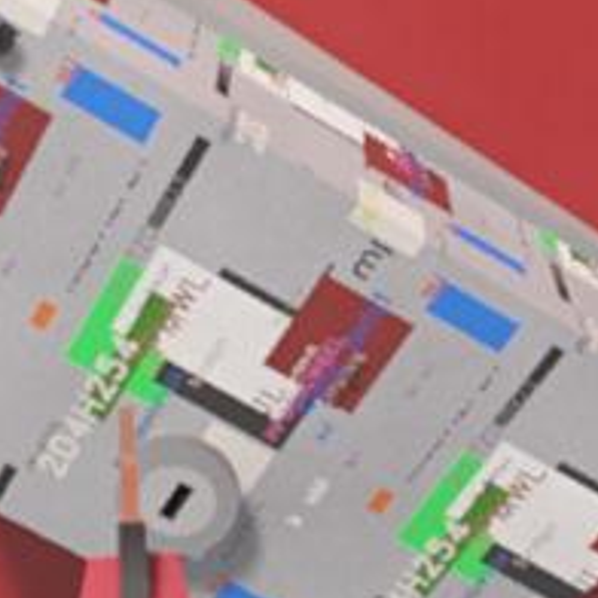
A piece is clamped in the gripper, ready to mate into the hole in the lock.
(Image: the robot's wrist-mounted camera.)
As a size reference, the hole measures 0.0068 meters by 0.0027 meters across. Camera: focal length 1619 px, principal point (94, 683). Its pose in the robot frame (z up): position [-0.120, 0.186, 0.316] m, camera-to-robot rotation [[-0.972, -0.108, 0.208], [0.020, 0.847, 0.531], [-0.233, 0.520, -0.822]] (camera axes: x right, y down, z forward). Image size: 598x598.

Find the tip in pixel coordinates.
(125, 412)
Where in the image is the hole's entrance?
(176, 501)
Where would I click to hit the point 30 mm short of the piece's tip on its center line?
(132, 553)
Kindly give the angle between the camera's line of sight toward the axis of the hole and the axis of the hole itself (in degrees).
30.0°
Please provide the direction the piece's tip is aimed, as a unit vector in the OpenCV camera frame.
[-0.01, -0.65, 0.76]
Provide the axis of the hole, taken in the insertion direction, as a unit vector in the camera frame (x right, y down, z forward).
[0.11, -0.59, 0.80]
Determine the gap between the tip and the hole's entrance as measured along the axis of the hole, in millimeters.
30 mm
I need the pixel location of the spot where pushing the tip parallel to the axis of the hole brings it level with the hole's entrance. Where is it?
(146, 315)
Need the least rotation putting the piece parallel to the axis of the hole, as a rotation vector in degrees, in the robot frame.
[5, 7, 0]
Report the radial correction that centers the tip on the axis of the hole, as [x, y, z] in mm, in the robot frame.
[-4.0, 29.7, -2.6]
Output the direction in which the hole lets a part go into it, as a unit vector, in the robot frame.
[0.12, -0.07, -0.99]
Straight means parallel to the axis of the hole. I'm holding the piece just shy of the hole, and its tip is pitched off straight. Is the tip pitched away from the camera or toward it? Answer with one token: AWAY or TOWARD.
TOWARD
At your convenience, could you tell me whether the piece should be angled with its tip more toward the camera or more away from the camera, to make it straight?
Away
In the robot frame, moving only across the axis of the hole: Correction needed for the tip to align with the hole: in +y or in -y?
+y
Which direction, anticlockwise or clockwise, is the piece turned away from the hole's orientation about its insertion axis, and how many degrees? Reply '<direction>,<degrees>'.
anticlockwise,31.2
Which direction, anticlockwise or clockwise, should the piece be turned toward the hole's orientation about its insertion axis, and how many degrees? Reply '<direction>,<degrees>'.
clockwise,31.2
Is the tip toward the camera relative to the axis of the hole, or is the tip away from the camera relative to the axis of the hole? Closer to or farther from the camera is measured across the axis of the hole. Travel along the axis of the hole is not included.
Toward
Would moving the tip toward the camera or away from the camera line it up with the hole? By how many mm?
Away, 29 mm
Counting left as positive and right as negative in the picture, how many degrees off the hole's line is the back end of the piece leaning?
-7.4°
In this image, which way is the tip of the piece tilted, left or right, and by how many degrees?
Left, 7.4 degrees
